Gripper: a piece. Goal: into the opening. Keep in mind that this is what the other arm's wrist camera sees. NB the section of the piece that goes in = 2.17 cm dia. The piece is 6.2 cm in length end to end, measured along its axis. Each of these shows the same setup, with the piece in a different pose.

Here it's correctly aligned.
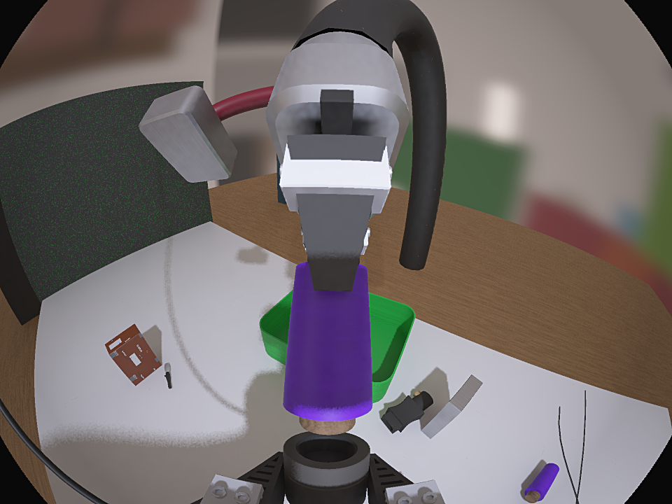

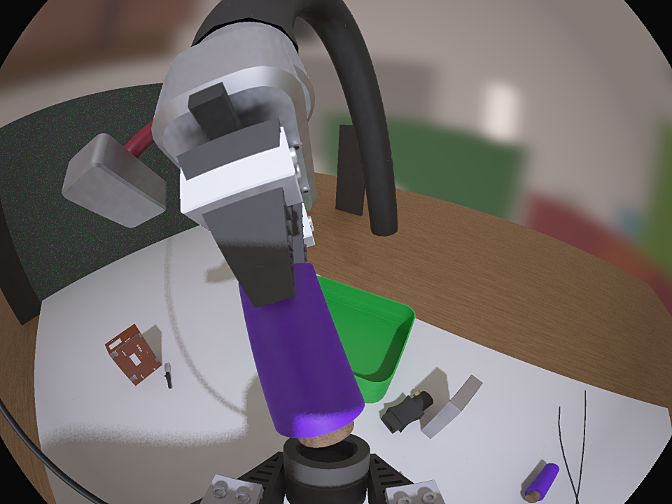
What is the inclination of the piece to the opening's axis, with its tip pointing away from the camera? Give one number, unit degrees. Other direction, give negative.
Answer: 3.5
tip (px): (326, 432)

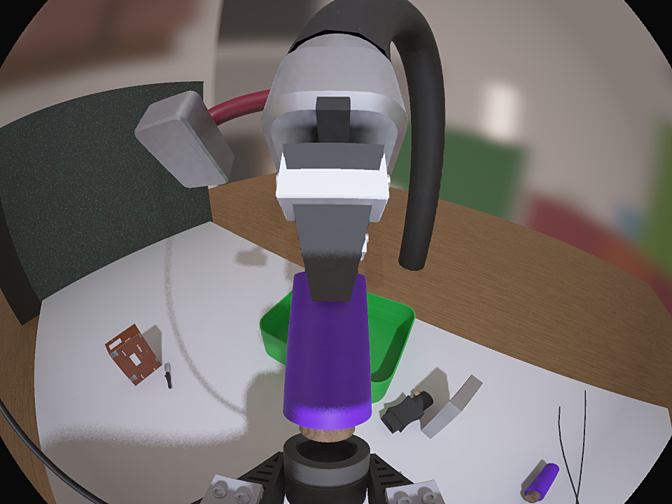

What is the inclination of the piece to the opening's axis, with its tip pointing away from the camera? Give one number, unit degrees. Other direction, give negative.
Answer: 0.0
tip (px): (327, 430)

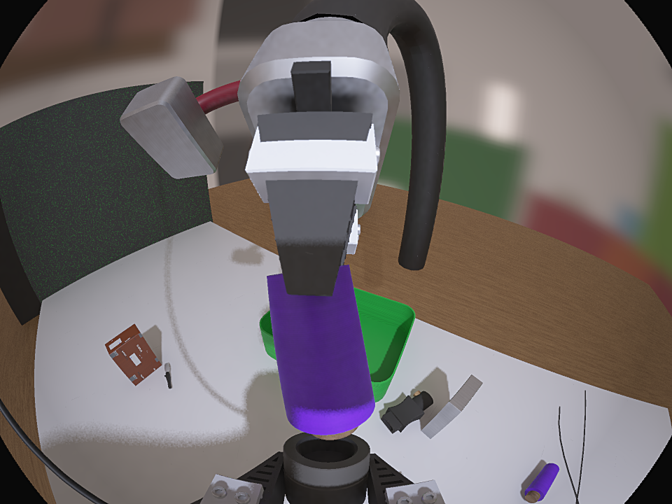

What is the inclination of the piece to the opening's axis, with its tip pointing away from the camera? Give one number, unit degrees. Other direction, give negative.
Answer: 14.3
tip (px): (333, 423)

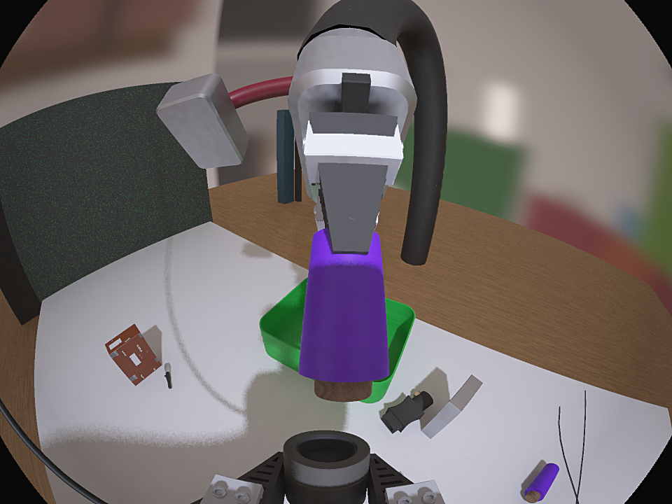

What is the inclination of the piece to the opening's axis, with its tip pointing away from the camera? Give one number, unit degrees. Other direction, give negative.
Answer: -2.3
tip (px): (343, 394)

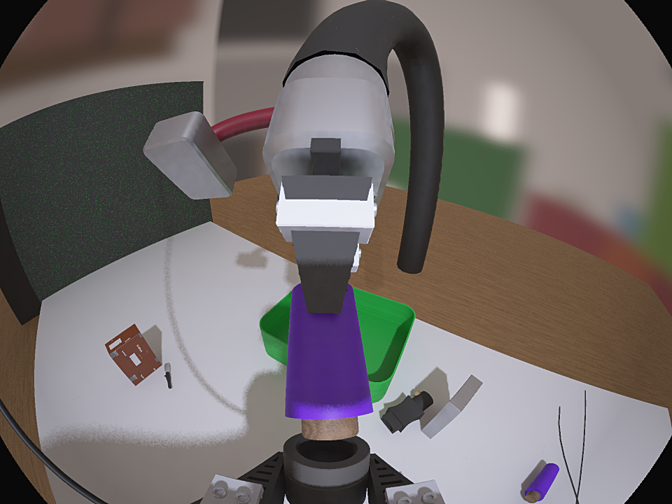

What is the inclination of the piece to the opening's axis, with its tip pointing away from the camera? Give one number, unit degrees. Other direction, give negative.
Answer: -17.5
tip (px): (330, 435)

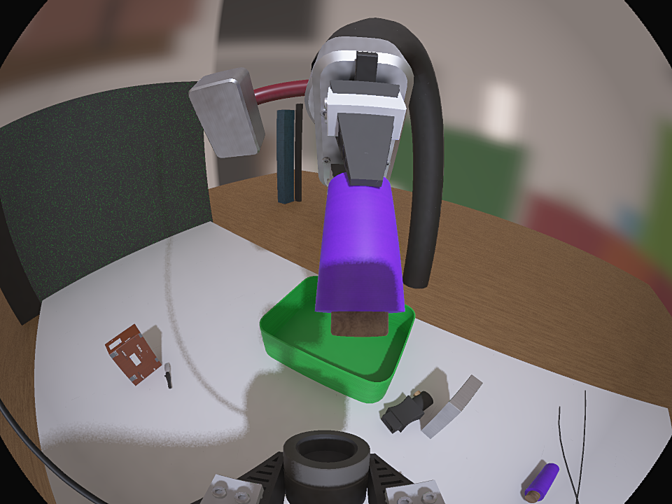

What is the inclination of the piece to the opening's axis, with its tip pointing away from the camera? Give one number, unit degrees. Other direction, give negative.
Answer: 0.0
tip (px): (359, 335)

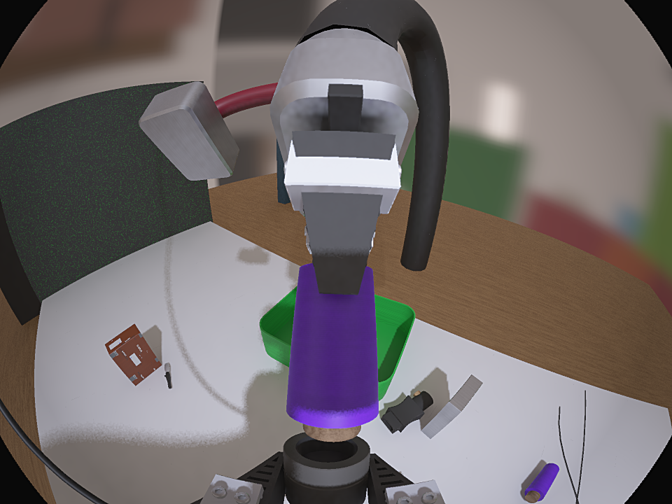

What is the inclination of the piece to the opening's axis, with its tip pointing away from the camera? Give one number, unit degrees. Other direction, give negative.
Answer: -0.4
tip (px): (331, 429)
